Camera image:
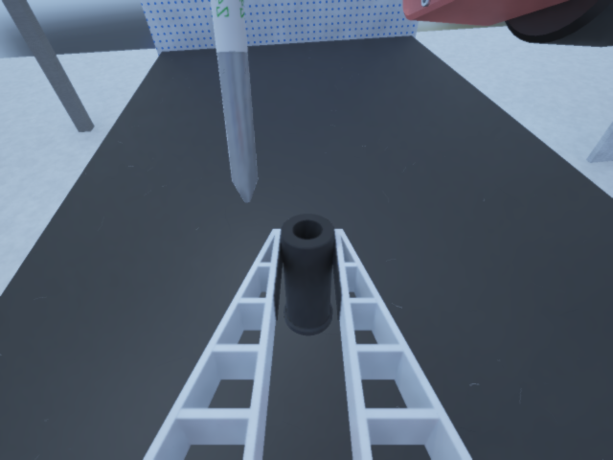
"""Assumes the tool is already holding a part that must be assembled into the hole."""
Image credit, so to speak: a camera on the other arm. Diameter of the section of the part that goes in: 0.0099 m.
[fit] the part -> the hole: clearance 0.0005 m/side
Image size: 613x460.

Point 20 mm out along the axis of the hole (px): [307, 181]
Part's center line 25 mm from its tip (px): [240, 136]
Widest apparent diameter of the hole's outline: 30 px
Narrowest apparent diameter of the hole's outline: 19 px
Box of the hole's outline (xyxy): [292, 220, 322, 239]
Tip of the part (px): [247, 201]
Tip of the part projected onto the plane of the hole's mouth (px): [247, 203]
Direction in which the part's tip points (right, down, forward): [0.01, 0.91, 0.42]
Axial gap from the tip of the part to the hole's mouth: 1.1 mm
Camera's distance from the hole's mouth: 11.4 cm
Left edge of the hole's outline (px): [292, 230]
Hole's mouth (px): [307, 229]
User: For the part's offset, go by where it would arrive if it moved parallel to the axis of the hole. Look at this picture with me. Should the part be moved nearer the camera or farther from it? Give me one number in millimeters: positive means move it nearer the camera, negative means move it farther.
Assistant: +19.0 mm
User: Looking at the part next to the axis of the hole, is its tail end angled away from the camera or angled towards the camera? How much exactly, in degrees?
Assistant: 15° away
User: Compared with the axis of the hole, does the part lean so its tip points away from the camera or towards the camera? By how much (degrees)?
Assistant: 15° towards
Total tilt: 15°
